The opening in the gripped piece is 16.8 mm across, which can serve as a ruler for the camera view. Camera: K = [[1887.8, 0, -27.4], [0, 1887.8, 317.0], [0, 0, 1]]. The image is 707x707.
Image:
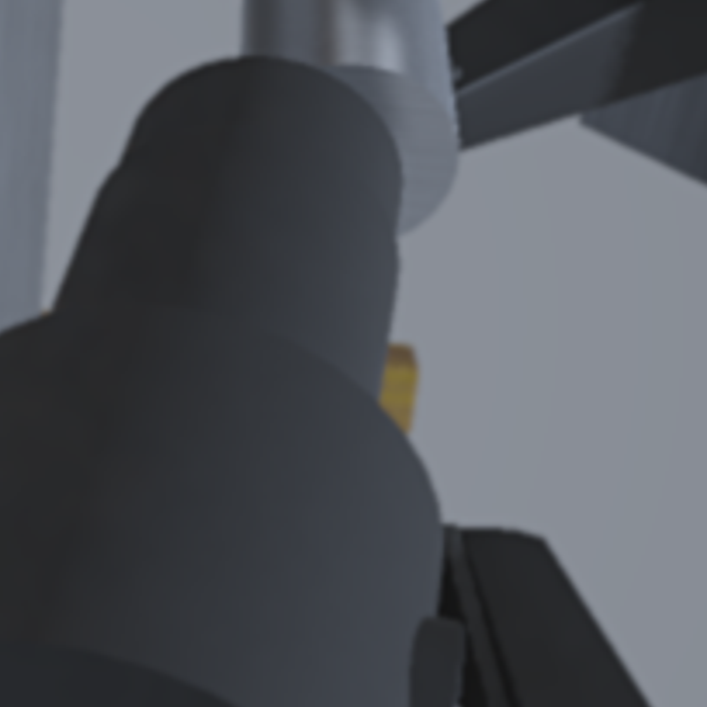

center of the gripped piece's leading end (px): (261, 175)
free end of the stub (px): (346, 160)
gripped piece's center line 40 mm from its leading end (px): (159, 547)
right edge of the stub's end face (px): (459, 157)
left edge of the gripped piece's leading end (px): (125, 168)
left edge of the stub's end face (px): (235, 162)
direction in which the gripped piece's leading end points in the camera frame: [0.26, -0.60, 0.76]
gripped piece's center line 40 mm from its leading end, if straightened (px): (253, 562)

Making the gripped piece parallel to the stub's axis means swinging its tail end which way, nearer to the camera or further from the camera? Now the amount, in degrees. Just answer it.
further, 1 degree

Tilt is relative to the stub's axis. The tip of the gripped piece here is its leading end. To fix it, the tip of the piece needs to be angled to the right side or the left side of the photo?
It needs to be angled to the left side.
